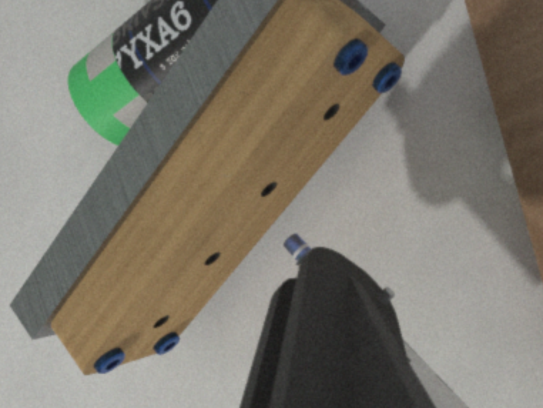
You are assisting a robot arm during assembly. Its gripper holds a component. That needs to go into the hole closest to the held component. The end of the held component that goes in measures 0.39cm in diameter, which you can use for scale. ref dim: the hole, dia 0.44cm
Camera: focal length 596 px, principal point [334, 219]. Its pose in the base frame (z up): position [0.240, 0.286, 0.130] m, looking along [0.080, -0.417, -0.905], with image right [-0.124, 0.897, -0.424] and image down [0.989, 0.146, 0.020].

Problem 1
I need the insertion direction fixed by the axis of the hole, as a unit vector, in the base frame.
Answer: [-0.59, -0.81, 0.00]

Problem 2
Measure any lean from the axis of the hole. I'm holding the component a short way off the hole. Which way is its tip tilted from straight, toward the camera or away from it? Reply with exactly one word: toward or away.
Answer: toward

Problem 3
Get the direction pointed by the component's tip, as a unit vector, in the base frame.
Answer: [-0.58, -0.81, 0.04]

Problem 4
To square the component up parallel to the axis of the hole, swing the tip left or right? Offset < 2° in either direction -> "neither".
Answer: neither
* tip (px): [290, 239]
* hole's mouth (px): [268, 189]
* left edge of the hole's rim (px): [261, 196]
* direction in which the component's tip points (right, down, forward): [-0.67, -0.70, 0.26]
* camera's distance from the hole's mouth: 12.6 cm
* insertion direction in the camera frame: [-0.65, -0.70, 0.29]
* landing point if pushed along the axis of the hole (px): [256, 201]
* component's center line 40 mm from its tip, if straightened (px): [425, 392]
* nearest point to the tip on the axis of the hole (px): [302, 226]
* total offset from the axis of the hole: 0.0038 m
